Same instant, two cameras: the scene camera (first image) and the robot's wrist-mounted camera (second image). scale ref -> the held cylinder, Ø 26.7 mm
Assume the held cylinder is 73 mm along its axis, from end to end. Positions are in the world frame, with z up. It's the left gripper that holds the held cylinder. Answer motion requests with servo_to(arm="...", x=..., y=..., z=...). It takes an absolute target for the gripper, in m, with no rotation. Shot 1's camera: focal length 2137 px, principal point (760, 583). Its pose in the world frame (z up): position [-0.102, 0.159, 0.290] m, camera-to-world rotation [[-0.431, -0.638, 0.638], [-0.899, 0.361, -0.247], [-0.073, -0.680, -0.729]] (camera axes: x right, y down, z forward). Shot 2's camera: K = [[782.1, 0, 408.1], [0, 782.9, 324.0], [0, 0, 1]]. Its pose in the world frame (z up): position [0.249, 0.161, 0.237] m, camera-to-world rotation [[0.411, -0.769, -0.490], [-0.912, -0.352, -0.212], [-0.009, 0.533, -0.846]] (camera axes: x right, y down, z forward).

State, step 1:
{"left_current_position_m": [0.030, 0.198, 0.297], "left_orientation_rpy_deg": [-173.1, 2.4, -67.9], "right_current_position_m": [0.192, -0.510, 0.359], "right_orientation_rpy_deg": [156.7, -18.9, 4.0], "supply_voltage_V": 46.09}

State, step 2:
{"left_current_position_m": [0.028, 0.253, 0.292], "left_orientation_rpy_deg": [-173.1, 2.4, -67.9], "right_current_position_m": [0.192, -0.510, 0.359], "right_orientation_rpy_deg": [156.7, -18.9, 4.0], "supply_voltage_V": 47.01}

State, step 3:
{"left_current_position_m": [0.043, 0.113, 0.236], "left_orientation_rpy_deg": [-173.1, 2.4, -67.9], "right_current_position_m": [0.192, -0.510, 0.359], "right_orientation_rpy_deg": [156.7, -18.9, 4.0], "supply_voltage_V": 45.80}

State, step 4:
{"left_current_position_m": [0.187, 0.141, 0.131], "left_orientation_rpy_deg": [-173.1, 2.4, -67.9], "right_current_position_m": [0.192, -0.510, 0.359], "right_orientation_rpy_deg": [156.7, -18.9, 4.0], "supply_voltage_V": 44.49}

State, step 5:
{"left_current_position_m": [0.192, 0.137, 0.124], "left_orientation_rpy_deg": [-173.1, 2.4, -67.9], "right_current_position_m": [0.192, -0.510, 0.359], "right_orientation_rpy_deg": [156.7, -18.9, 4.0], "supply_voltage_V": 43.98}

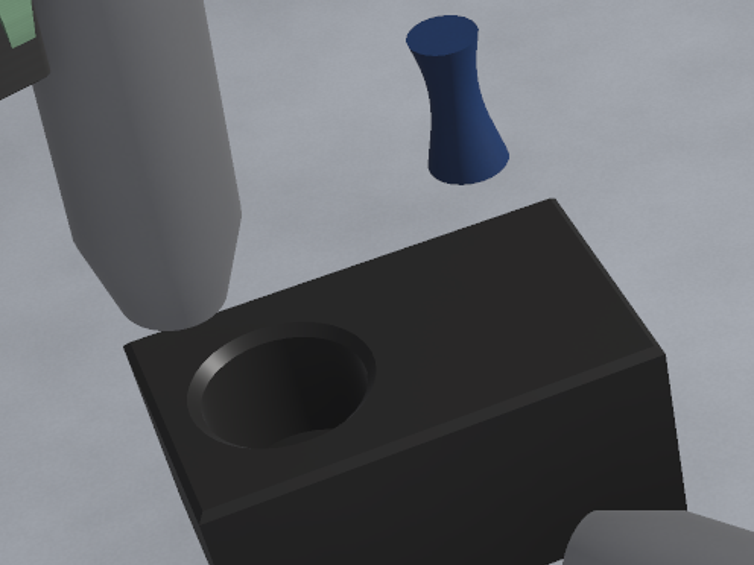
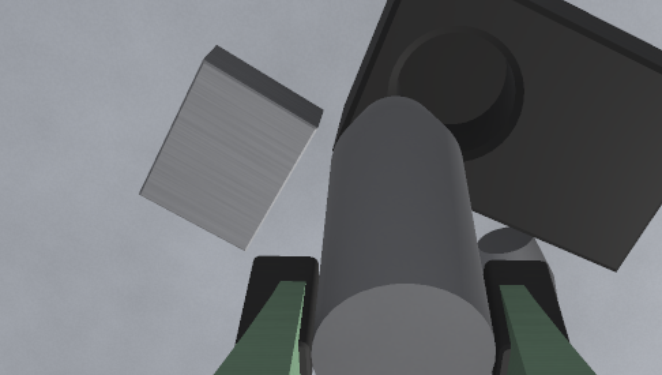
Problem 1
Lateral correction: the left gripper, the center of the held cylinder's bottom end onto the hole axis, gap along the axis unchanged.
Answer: servo_to(arm="left", x=0.198, y=0.124, z=0.124)
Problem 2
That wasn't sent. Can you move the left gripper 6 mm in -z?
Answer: servo_to(arm="left", x=0.192, y=0.137, z=0.118)
